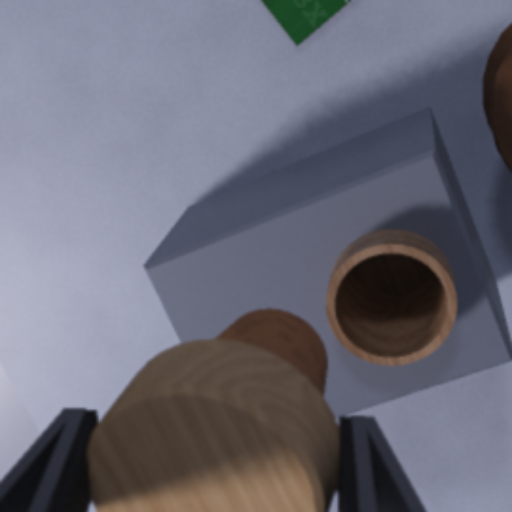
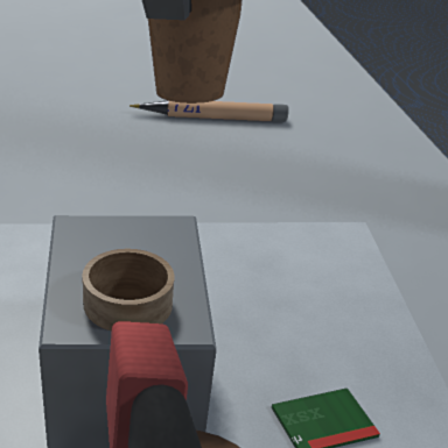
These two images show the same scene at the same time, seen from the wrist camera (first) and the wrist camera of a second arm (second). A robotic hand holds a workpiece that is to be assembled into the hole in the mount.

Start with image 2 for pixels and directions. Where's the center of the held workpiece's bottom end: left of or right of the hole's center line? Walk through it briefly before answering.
Tip at (189, 93), hole at (128, 275)
Gap along the axis ≈ 52.6 mm
Pushed straight in, it lands at (178, 249)
Its miss has a component of 48.3 px right
Scale that way ≈ 3.16 px/mm
Offset = 48.3 / 3.16 = 15.3 mm
Answer: Right
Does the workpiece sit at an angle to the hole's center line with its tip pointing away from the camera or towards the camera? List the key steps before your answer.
Tip at (189, 93)
20 mm back along its center line: (193, 16)
If it were straight, that would be at (195, 19)
The difference has a component of 3.6 px away from the camera
At about 1.32 px/mm, that's 3.6 / 1.32 = 2.7 mm
Its back end leans asin(2.7 / 20) = 8° that way, so its tip points towards the camera
Answer: Towards
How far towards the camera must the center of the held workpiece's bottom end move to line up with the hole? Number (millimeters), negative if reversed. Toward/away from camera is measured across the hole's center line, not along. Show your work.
Image 2: tip at (189, 93), hole at (128, 275)
Image 1: tip at (274, 357), hole at (390, 306)
Let g be the gap along the axis, d the offset away from image 2's camera, and s the offset to the right in image 2
s ≈ 15.3 mm
In image 2 it looks 50.6 mm out along the axis: 0.8 g + 0.6 d - 0.03 s = 50.6
In image 1 it looks -19.2 mm across the axis (right is positive): -0.94 d - 0.33 s = -19.2
Solving: g = 52.5 mm, d = 15.1 mm
Answer: +15.1
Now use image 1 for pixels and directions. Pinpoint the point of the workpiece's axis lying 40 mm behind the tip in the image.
(204, 489)
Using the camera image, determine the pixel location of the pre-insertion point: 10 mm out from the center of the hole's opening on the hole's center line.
(389, 323)
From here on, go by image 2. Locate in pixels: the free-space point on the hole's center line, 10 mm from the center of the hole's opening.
(128, 248)
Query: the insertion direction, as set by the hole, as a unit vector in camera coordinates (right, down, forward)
[-0.01, 0.75, 0.66]
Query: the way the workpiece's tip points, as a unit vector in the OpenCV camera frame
[0.00, 0.83, 0.55]
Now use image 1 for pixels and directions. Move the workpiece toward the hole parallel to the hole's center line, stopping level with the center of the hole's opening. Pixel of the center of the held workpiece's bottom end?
(303, 262)
